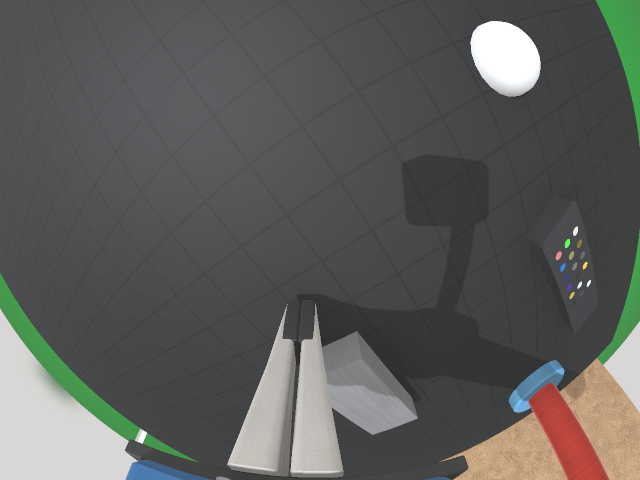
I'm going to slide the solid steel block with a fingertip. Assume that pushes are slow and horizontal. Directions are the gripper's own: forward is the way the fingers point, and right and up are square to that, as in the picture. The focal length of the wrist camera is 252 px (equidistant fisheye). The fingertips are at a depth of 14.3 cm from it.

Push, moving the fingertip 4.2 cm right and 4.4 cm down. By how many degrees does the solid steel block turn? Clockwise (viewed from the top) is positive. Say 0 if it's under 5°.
12

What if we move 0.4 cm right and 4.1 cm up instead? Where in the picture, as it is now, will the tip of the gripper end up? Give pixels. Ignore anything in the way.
(306, 247)
